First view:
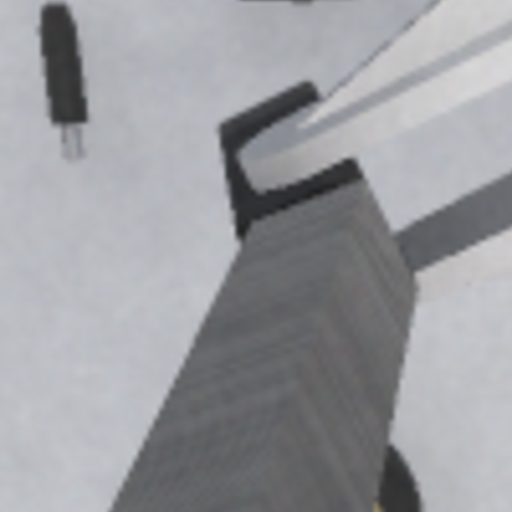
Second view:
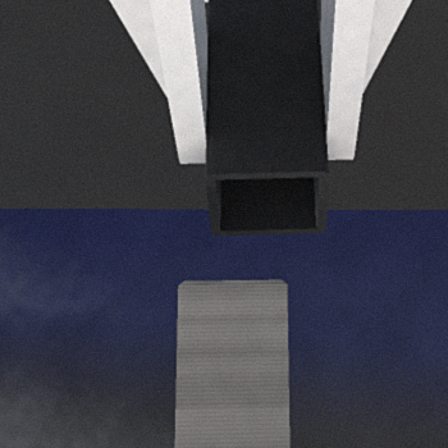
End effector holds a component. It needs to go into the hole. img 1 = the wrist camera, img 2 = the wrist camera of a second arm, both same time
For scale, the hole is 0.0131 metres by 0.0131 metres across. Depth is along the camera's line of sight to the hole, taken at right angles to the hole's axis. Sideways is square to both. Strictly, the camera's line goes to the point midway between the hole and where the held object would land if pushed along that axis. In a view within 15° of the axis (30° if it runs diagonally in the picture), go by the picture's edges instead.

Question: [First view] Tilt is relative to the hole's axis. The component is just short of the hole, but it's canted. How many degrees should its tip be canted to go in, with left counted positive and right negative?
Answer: +14°
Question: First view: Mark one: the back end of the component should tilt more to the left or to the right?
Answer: right
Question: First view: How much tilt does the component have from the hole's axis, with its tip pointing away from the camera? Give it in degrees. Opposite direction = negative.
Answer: -1
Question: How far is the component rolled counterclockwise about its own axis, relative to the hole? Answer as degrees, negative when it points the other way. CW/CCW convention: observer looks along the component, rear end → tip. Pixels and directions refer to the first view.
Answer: -1
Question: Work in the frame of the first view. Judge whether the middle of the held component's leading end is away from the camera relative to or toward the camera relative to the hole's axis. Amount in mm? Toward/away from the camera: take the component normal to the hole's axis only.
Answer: Toward, 4.6 mm
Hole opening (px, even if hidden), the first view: (327, 260)
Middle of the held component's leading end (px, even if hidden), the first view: (336, 252)
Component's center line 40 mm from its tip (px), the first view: (272, 439)
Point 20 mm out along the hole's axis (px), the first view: (348, 317)
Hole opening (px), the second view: (268, 205)
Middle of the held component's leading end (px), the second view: (234, 290)
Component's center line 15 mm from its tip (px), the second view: (233, 416)
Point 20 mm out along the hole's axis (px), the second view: (271, 347)
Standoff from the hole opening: 13.1 mm
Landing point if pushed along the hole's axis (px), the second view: (233, 199)
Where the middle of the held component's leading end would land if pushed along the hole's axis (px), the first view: (323, 219)
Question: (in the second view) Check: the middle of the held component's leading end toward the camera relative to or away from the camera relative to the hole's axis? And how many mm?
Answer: Toward, 1.6 mm
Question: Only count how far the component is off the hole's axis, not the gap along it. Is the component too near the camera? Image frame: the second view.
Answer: Yes
